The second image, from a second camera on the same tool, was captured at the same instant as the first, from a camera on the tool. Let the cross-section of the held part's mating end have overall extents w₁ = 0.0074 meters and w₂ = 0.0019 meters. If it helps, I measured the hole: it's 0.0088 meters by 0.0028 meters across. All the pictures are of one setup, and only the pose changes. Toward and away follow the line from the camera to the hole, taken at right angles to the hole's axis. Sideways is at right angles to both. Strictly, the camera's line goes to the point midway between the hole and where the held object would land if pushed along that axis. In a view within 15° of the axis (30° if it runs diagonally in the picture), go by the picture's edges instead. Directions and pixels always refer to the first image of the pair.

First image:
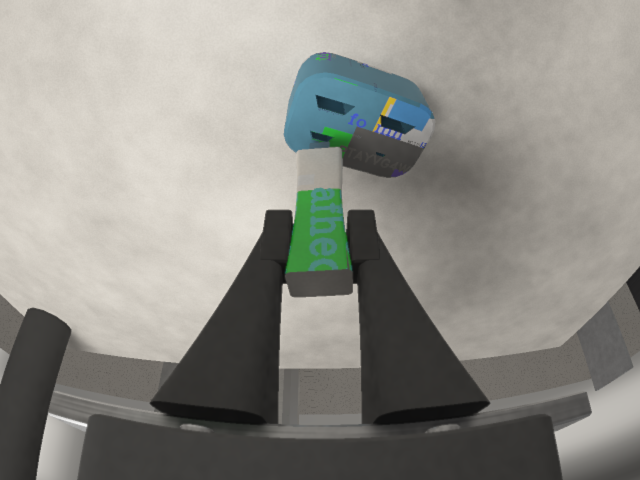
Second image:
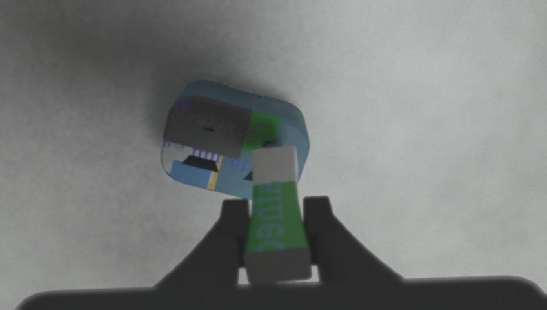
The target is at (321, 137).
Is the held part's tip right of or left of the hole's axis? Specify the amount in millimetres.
Left, 0.5 mm
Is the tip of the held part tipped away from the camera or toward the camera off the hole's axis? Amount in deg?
Away, 3 deg
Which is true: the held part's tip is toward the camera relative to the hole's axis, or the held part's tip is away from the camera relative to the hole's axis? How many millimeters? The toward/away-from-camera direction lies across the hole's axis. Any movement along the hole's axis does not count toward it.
Away, 1.3 mm
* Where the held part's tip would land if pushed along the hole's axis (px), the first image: (319, 140)

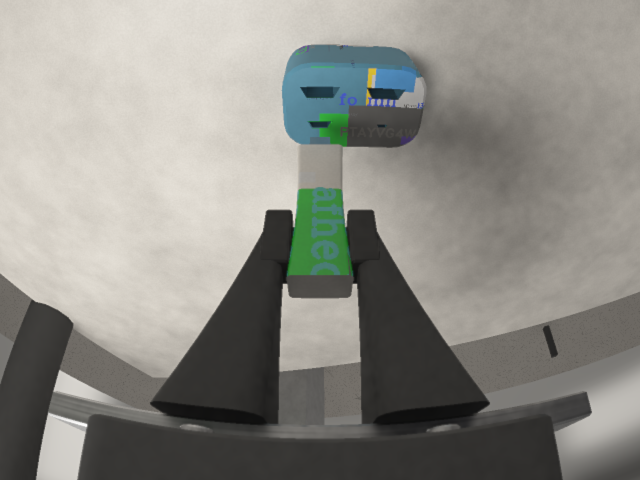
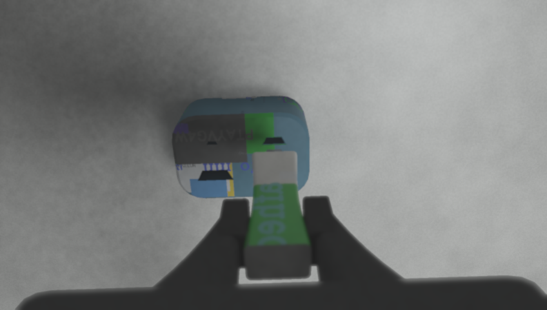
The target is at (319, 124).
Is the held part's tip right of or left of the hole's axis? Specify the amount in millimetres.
0.0 mm
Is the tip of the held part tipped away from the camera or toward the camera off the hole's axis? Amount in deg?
0 deg
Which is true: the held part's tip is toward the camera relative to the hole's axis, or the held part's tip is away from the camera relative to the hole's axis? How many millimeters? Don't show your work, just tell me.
0.0 mm
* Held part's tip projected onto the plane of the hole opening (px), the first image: (319, 124)

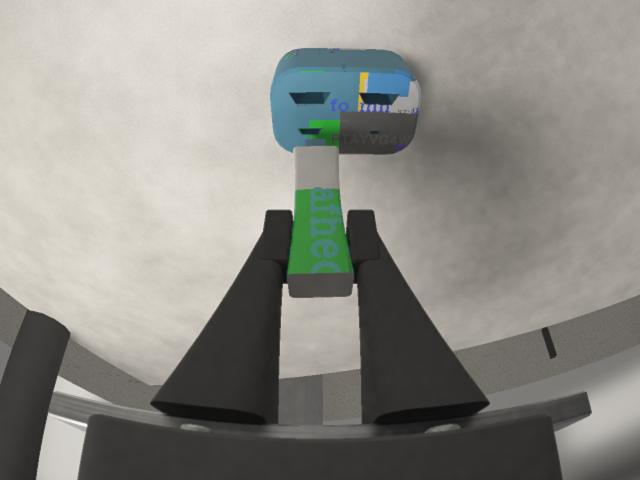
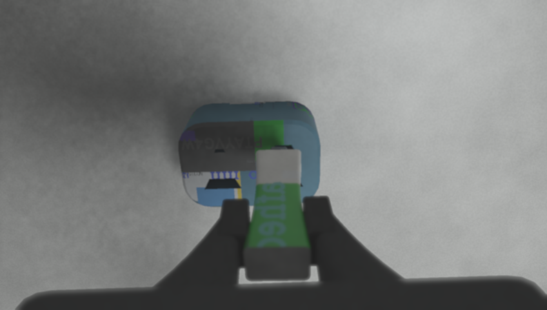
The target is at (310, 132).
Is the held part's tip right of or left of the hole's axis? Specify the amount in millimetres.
Right, 1.9 mm
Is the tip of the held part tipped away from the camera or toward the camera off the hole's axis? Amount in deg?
Away, 1 deg
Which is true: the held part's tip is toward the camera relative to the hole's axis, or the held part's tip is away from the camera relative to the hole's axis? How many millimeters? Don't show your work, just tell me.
Away, 1.7 mm
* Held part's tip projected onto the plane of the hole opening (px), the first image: (315, 135)

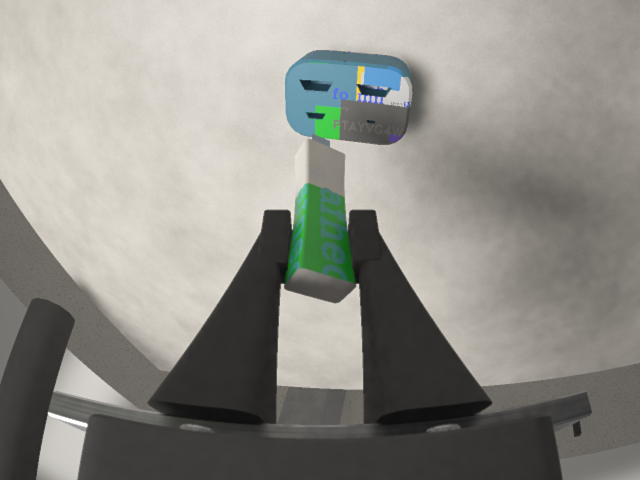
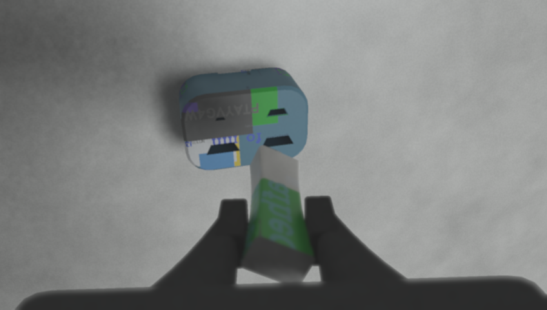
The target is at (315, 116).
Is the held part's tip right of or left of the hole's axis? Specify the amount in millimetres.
Right, 6.1 mm
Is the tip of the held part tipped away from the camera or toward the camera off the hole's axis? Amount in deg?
Toward, 1 deg
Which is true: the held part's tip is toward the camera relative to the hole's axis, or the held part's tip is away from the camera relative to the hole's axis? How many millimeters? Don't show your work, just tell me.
Toward, 5.5 mm
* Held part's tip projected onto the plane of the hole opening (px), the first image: (333, 113)

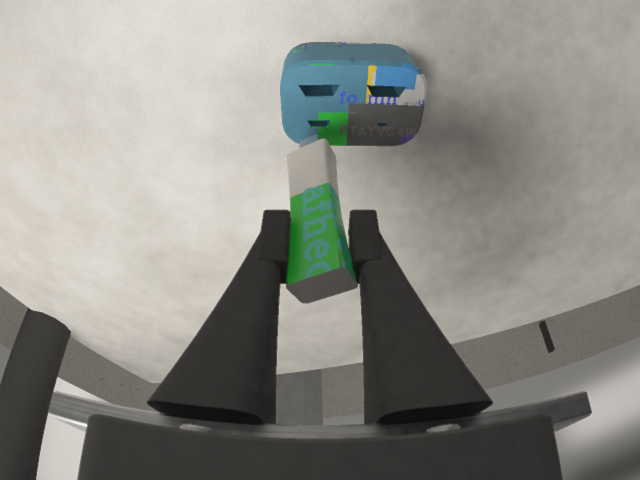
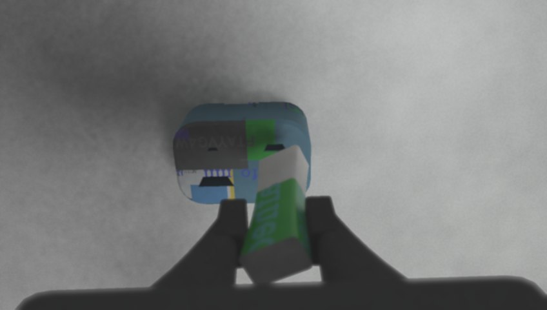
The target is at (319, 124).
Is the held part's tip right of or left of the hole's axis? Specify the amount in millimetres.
Left, 3.9 mm
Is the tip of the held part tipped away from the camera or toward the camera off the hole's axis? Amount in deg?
0 deg
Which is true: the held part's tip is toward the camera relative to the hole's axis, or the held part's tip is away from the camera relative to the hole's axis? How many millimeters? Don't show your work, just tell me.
Away, 1.9 mm
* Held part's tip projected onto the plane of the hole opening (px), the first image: (309, 128)
